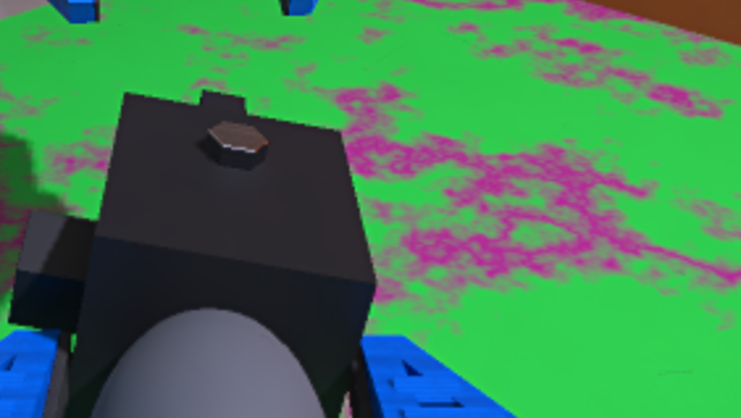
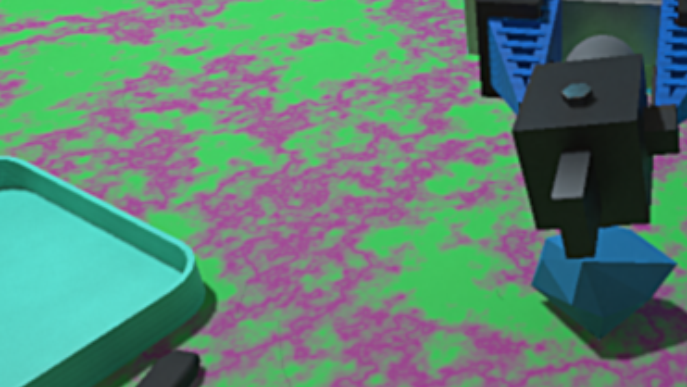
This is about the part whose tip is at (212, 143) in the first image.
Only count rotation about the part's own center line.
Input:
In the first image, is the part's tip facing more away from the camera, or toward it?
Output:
away
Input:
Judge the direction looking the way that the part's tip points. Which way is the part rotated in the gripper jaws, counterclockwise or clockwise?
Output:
clockwise
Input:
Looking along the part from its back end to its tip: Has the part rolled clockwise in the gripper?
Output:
yes
